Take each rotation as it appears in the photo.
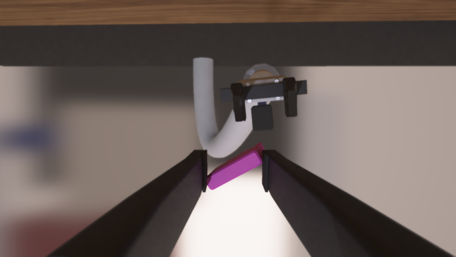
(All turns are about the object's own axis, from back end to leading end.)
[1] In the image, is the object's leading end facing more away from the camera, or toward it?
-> Away
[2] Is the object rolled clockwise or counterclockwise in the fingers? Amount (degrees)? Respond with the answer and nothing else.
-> 31° counterclockwise
